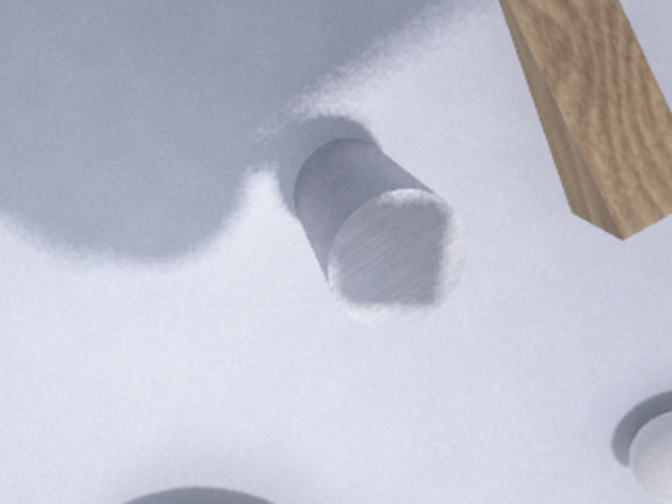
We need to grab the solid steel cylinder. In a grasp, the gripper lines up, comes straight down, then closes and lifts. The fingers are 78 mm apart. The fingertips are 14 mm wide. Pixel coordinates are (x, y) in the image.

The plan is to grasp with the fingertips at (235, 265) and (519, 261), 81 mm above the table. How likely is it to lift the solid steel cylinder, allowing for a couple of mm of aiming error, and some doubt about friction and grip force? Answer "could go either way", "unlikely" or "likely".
likely
